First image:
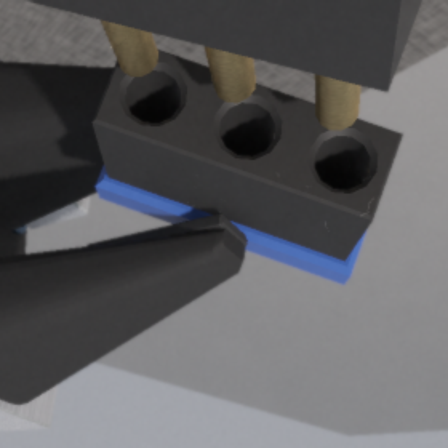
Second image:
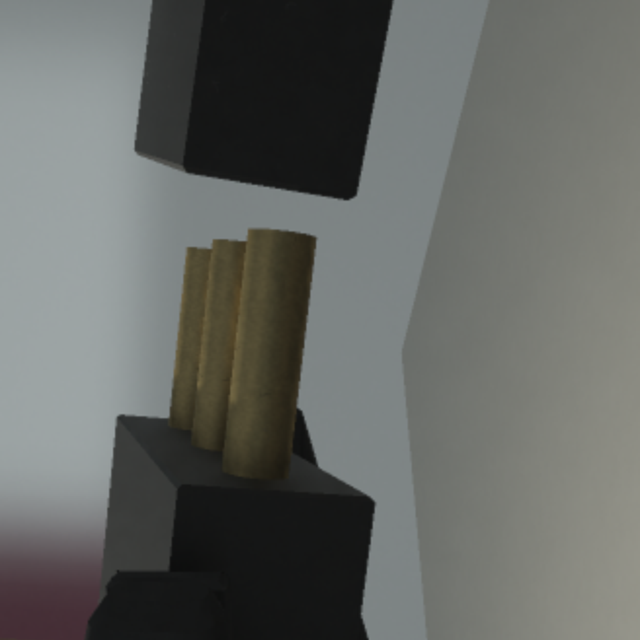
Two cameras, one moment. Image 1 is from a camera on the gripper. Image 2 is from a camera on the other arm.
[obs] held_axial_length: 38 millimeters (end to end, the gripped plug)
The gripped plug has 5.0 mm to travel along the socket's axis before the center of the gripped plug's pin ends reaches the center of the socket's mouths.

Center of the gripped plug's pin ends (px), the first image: (235, 83)
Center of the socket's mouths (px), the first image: (247, 126)
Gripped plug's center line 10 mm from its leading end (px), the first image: (224, 27)
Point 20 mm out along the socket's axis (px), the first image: (262, 29)
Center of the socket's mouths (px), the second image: (222, 173)
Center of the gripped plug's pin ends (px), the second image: (242, 243)
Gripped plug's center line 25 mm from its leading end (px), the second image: (208, 548)
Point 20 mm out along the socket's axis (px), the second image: (187, 411)
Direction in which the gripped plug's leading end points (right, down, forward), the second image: [0.11, -0.99, -0.11]
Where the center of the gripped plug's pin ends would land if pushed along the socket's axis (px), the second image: (252, 179)
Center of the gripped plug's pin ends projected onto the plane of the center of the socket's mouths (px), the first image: (232, 105)

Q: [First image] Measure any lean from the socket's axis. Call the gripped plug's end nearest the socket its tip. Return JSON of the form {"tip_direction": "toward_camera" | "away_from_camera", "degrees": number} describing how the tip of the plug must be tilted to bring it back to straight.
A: {"tip_direction": "away_from_camera", "degrees": 3.0}

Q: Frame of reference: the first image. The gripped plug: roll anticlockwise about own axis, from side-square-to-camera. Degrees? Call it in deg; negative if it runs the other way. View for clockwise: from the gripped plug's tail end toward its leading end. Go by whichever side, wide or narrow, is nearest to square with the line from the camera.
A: -30.7

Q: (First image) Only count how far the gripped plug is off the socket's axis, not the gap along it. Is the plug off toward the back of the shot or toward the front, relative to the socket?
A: Toward the back

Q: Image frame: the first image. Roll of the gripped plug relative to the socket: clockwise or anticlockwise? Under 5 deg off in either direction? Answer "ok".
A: ok

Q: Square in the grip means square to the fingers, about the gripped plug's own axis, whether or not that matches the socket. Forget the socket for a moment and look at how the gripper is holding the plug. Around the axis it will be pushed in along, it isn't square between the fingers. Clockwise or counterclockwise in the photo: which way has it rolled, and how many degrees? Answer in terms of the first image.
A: clockwise, 21.3 degrees

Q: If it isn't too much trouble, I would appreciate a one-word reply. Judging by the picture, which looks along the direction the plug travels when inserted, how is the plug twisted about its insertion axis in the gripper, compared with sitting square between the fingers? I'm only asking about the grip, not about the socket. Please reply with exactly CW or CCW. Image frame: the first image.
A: CW

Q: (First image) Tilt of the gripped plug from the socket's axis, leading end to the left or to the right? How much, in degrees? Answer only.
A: Right, 9.6 deg
